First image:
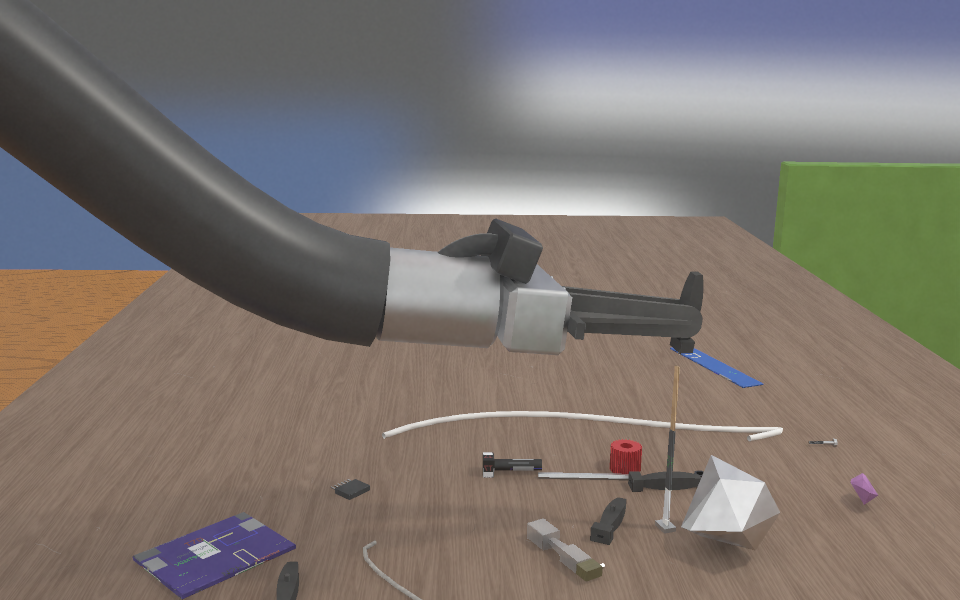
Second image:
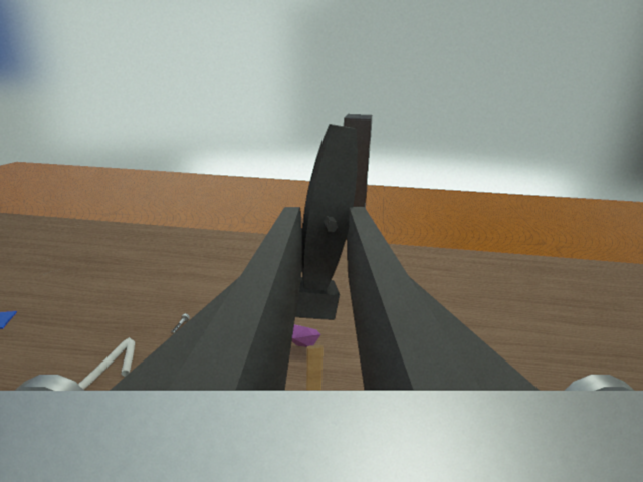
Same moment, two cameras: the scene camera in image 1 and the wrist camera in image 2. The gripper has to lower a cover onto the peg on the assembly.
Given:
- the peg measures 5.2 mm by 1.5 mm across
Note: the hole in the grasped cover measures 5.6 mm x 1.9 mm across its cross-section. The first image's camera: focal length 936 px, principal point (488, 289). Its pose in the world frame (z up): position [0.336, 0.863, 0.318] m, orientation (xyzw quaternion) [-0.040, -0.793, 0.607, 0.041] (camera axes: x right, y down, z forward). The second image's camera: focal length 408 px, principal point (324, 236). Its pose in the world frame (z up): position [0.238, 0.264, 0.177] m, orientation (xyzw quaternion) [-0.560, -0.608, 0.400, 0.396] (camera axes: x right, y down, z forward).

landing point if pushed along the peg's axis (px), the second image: (308, 341)
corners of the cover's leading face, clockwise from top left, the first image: (669, 344), (682, 343), (693, 353), (679, 354)
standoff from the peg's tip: 12 mm
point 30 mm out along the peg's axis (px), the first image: (680, 325)
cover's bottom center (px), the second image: (309, 310)
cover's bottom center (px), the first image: (681, 348)

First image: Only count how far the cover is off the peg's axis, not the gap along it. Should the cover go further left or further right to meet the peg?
left

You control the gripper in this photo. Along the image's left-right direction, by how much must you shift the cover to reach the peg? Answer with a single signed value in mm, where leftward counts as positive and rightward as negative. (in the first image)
+2 mm
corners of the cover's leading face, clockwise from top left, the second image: (285, 300), (329, 303), (335, 321), (287, 317)
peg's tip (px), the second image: (315, 347)
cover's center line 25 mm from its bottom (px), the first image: (687, 316)

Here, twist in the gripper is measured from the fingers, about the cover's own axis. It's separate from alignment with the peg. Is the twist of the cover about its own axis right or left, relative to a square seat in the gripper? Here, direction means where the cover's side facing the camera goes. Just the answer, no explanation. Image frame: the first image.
right
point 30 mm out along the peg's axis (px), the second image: (317, 263)

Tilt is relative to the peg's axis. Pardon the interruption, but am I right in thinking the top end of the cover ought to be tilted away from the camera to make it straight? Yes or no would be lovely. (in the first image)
Yes
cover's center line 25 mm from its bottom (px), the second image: (322, 236)
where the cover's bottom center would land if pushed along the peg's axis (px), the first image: (679, 364)

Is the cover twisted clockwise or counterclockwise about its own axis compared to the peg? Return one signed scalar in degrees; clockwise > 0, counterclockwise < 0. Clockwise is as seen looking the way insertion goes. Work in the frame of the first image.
2

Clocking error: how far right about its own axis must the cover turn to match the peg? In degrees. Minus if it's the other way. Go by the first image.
2
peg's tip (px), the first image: (677, 366)

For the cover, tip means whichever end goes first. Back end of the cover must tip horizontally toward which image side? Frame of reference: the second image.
Left
